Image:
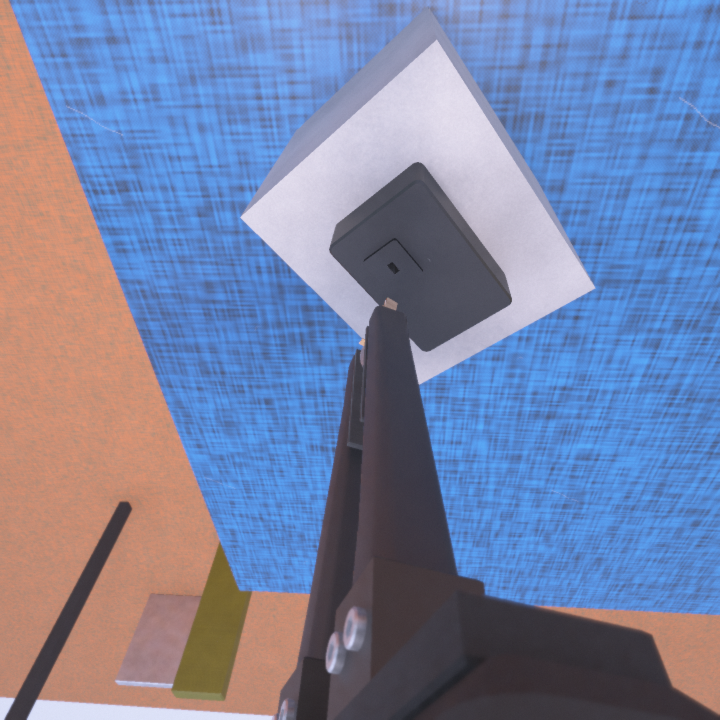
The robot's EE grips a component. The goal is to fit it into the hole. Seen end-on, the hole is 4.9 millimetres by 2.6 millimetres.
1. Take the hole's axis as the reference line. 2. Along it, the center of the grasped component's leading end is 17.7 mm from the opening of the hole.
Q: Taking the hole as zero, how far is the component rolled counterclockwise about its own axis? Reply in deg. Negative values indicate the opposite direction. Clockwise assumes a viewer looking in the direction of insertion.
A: 21
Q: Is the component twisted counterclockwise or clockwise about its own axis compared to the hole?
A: counterclockwise
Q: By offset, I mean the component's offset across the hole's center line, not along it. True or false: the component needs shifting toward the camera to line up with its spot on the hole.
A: True
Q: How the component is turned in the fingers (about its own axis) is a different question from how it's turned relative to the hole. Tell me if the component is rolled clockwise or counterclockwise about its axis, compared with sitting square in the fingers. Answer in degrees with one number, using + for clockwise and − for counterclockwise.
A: 8
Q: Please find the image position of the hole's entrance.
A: (393, 268)
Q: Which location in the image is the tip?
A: (391, 302)
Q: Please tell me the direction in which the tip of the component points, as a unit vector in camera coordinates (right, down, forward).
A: [0.14, -0.54, 0.83]
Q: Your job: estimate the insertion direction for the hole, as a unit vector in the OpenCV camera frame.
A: [0.06, -0.63, 0.78]
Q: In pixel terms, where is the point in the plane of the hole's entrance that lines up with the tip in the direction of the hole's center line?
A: (392, 277)
